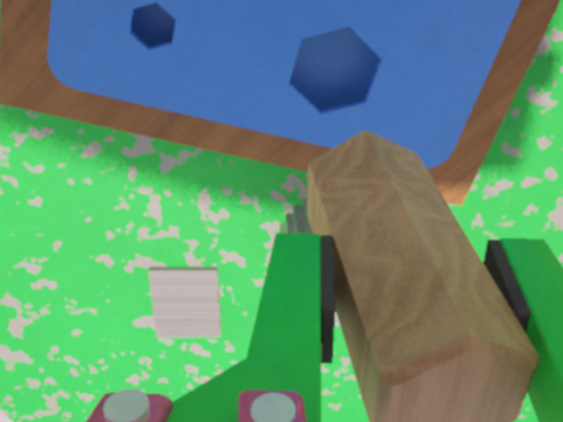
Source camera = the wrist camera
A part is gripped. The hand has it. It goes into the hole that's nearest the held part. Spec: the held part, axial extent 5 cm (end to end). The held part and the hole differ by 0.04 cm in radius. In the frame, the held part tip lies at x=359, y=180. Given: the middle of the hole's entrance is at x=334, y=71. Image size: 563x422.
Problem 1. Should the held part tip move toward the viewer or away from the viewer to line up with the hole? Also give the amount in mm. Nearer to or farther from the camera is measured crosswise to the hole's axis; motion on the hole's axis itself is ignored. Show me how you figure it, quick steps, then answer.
Tip at x=359, y=180, hole at x=334, y=71
Gap along the axis ≈ 52.2 mm
Pushed straight in, it lands at x=335, y=76
Its miss has a component of 4.6 px away from the viewer
Scale that way ≈ 3.69 px/mm
Offset = 4.6 / 3.69 = 1.2 mm
Answer: Toward, 1.2 mm
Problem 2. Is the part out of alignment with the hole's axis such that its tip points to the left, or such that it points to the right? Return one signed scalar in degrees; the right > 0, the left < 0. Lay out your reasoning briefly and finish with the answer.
Tip at x=359, y=180
30 mm back along its center line: x=408, y=293
If it were straight, that would be at x=382, y=284
The difference has a component of 23.3 px to the right
At about 6.82 px/mm, that's 23.3 / 6.82 = 3.4 mm
Its rear end leans asin(3.4 / 30) = 7° that way, so its tip points to the left
Answer: -7
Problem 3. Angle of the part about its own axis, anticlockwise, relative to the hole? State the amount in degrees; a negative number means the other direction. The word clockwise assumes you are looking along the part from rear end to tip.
+15
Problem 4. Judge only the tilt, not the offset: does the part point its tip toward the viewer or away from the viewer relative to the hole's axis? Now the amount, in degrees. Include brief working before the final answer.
Tip at x=359, y=180
30 mm back along its center line: x=408, y=293
If it were straight, that would be at x=382, y=284
The difference has a component of 15.0 px away from the viewer
At about 5.16 px/mm, that's 15.0 / 5.16 = 2.9 mm
Its rear end leans asin(2.9 / 30) = 6° that way, so its tip points toward the viewer
Answer: Toward, 6 deg
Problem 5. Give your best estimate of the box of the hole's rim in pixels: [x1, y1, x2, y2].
[290, 28, 379, 112]
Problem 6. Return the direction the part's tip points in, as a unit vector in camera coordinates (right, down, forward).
[-0.16, -0.57, 0.81]
